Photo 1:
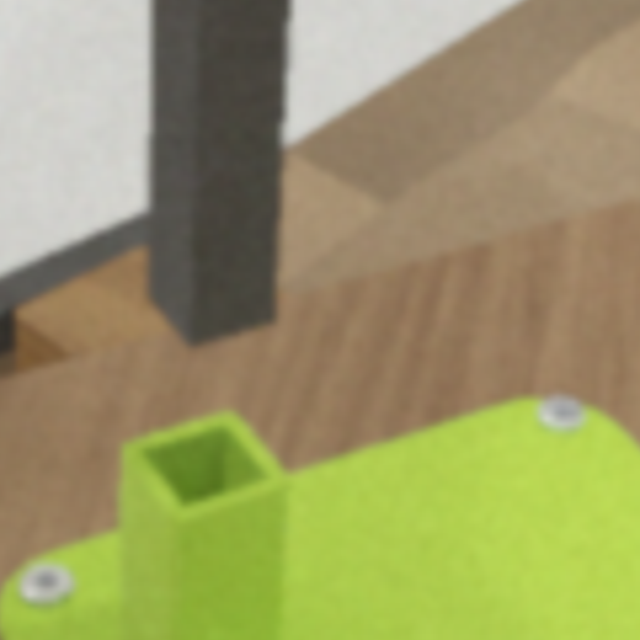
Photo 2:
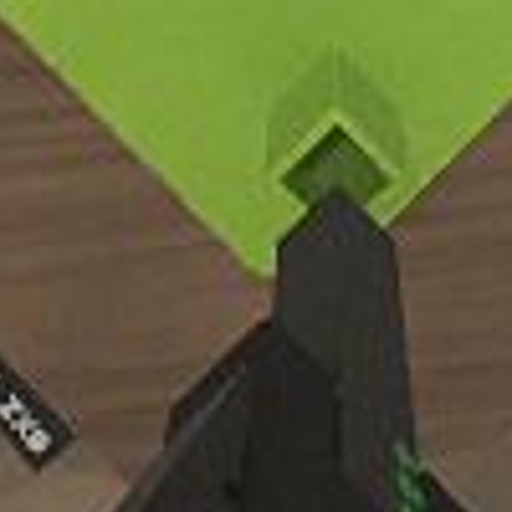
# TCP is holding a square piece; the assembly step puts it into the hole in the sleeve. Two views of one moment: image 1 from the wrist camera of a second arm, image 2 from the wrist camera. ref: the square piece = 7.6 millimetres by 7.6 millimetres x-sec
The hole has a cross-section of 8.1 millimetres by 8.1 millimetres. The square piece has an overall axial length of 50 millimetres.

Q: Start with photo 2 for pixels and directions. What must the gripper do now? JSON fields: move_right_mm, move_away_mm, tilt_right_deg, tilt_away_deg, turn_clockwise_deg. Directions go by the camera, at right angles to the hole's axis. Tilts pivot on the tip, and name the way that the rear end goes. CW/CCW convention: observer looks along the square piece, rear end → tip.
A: {"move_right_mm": 0.0, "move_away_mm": 0.0, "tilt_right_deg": 0, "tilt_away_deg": 0, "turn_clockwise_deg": 0}
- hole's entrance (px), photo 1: [205, 464]
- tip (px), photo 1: [210, 315]
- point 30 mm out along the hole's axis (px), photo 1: [215, 160]
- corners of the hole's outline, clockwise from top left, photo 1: [139, 450], [226, 423], [271, 478], [183, 507]
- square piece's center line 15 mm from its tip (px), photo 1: [215, 156]
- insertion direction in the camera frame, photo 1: [-0.10, 0.80, 0.59]
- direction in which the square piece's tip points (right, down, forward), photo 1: [-0.10, 0.80, 0.59]
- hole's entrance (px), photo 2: [335, 180]
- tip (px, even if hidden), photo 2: [336, 238]
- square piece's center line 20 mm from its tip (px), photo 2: [337, 333]
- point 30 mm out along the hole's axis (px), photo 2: [337, 305]
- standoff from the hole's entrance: 15.4 mm
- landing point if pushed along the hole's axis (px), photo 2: [335, 180]
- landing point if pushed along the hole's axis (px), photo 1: [205, 464]
